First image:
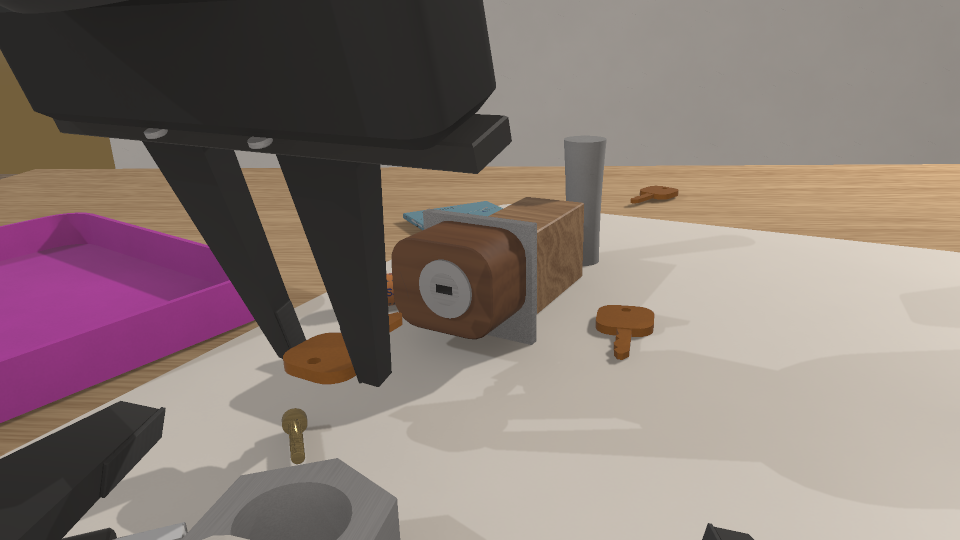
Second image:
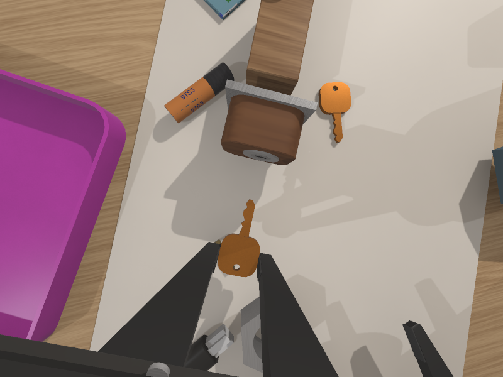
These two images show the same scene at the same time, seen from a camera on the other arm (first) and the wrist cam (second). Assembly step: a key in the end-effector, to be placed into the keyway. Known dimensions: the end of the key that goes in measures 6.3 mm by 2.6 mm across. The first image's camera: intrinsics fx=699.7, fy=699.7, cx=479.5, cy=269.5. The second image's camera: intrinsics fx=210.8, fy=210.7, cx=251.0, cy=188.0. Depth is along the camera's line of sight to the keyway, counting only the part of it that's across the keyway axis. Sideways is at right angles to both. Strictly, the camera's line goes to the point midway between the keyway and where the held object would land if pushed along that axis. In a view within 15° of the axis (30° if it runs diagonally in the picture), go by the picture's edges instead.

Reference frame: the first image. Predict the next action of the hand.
It's lined up and straight, so push it straight in.
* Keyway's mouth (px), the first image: x=444, y=289
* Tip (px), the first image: x=399, y=316
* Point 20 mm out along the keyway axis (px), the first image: x=410, y=309
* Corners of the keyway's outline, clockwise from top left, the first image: x=435, y=283, x=452, y=287, x=452, y=295, x=436, y=292
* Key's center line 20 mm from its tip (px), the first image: x=360, y=339
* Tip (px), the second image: x=251, y=199
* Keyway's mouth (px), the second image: x=260, y=157
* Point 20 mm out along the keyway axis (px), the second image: x=253, y=189
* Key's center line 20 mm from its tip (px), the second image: x=243, y=232
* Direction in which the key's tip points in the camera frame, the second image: [0.21, -0.98, 0.05]
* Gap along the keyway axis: 26 mm
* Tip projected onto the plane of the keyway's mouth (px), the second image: x=260, y=157
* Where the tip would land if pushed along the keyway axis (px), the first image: x=443, y=290
